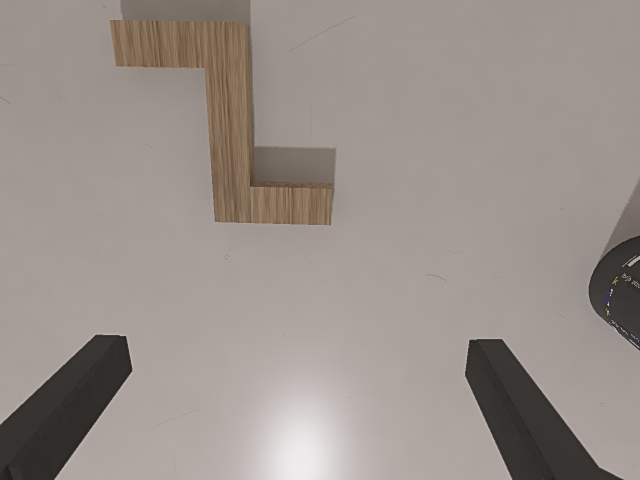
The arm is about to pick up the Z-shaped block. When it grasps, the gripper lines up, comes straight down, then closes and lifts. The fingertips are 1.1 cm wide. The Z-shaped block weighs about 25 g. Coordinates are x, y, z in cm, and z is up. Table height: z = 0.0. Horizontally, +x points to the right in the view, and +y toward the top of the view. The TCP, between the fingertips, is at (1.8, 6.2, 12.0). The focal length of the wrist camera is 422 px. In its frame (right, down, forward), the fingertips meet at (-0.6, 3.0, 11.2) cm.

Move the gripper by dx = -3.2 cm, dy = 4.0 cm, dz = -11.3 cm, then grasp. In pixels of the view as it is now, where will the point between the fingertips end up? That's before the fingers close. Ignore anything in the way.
(249, 146)

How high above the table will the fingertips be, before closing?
0.7 cm

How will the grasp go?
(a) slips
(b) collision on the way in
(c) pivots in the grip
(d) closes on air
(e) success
e

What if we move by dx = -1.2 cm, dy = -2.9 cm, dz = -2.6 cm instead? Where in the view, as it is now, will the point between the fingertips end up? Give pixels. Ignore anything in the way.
(268, 382)

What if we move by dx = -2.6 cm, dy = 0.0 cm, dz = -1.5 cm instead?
(213, 322)

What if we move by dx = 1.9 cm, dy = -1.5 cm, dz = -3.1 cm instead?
(360, 339)

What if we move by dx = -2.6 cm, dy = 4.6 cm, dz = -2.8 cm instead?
(213, 163)

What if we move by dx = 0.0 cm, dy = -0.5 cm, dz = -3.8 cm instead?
(304, 302)

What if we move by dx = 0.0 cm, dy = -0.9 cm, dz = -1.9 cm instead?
(301, 343)

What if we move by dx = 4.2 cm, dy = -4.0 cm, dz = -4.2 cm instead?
(415, 380)

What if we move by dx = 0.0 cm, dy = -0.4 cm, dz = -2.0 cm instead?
(302, 326)
